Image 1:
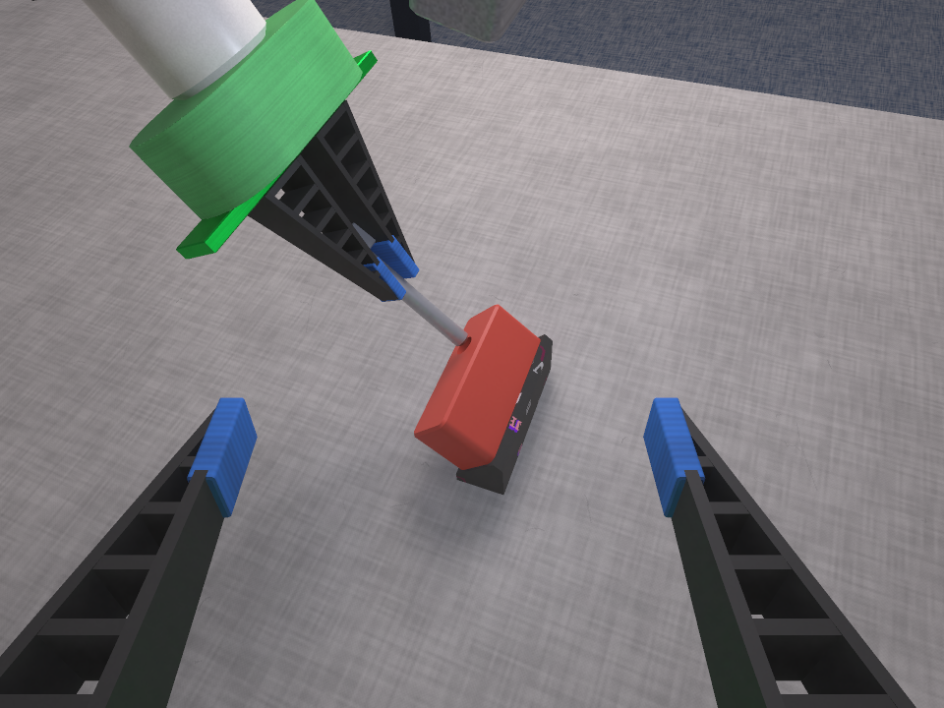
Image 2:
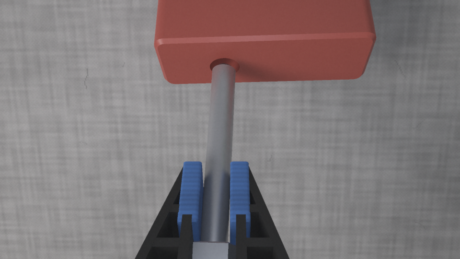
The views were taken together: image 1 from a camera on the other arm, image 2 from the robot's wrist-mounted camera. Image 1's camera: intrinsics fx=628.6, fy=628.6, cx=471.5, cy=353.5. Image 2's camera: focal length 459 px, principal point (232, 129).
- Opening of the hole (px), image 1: (464, 345)
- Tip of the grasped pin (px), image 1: (464, 341)
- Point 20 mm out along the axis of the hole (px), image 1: (436, 323)
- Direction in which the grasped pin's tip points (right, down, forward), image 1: [0.72, 0.61, 0.32]
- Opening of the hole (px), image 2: (224, 67)
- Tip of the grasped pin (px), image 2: (224, 67)
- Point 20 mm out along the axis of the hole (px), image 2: (224, 110)
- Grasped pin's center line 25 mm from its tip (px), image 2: (220, 124)
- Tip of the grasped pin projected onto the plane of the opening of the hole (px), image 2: (224, 62)
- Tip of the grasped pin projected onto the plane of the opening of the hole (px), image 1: (467, 344)
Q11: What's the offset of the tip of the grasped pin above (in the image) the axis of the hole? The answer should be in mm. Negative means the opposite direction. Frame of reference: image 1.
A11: 2
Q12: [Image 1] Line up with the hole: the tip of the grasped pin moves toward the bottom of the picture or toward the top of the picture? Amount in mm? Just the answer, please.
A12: 2 mm down
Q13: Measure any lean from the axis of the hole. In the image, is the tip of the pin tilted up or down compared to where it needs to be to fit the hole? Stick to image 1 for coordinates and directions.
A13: down
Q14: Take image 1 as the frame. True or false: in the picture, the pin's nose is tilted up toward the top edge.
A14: False
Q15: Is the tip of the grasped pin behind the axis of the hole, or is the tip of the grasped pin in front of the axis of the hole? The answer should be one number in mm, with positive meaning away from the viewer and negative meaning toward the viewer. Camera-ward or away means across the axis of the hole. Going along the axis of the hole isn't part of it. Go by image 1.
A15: -2
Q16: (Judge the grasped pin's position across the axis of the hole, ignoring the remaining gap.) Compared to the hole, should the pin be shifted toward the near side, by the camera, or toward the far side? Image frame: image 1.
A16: Toward the far side, 2 mm.
